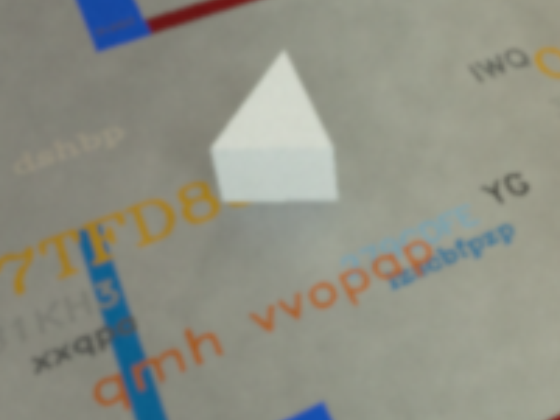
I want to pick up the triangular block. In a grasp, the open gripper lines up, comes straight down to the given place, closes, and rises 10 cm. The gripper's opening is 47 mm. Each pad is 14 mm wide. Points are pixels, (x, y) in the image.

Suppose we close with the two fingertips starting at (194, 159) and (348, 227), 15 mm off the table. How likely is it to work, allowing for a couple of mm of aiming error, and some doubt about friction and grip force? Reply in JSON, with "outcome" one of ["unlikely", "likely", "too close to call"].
{"outcome": "too close to call"}
